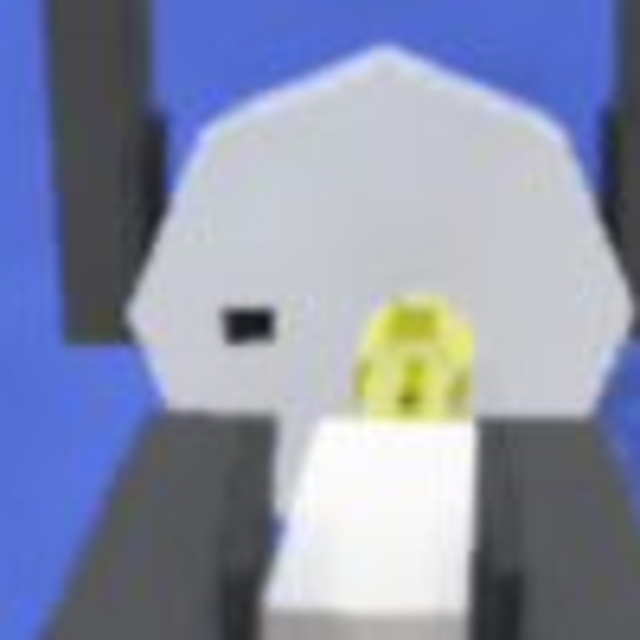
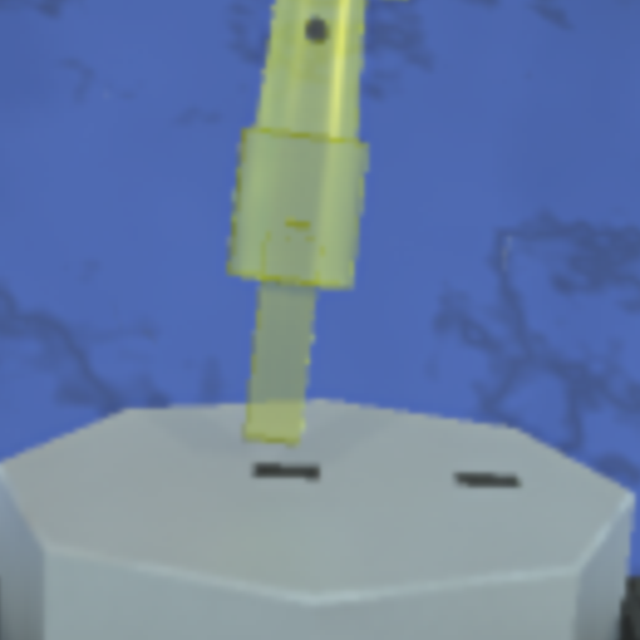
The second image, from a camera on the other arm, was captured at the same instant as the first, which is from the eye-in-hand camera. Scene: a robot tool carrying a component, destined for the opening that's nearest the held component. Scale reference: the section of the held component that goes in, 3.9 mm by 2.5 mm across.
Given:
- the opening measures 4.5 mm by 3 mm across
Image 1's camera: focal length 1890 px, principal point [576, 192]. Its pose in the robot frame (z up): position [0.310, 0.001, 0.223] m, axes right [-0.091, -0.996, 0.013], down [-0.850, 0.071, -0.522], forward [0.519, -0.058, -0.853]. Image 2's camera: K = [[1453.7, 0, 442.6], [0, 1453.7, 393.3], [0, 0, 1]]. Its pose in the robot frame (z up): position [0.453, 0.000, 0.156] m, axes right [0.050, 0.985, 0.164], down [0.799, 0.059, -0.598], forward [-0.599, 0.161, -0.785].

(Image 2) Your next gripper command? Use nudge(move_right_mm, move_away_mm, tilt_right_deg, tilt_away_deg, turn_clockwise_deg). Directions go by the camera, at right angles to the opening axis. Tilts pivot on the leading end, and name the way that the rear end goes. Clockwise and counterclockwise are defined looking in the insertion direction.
nudge(1.1, 2.6, -4, -7, -1)
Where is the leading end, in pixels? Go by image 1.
[424, 302]
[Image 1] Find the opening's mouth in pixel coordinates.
[412, 324]
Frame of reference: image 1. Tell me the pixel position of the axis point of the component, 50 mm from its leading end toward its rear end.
[387, 530]
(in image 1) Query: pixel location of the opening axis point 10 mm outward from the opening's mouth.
[413, 346]
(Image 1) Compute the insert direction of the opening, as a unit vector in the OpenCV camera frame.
[-0.10, -0.13, 0.99]
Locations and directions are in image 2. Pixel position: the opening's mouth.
[286, 471]
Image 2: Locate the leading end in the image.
[272, 440]
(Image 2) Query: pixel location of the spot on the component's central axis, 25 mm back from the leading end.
[311, 88]
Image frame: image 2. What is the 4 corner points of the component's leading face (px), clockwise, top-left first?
[246, 434], [300, 440], [298, 446], [243, 439]
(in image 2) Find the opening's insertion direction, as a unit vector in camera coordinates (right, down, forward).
[-0.07, 0.97, 0.24]
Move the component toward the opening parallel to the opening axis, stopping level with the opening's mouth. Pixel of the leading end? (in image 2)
[270, 481]
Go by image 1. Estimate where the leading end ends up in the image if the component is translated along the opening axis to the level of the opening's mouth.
[423, 296]
